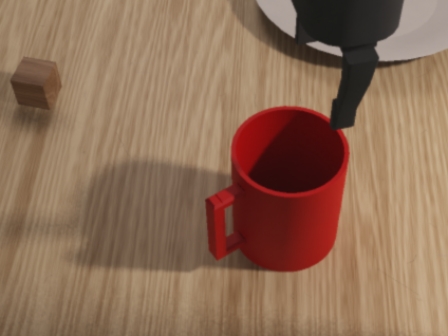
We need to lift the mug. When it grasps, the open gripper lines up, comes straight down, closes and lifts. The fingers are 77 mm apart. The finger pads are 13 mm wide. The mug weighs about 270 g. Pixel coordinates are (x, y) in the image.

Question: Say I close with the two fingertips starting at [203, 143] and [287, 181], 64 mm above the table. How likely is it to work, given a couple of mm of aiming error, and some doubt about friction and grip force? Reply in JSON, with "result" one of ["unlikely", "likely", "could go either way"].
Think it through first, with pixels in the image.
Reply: Way in: clear.
The fingers overlap it by 38 mm from their tips.
Width at the pads: 4 mm
Once gripped, the pads press on it head-on.
Weight: about 270 g
Center of mass: [280, 200], 40 mm horizontally from the middle of where it's gripped
The pads can hold that.
Answer: {"result": "likely"}
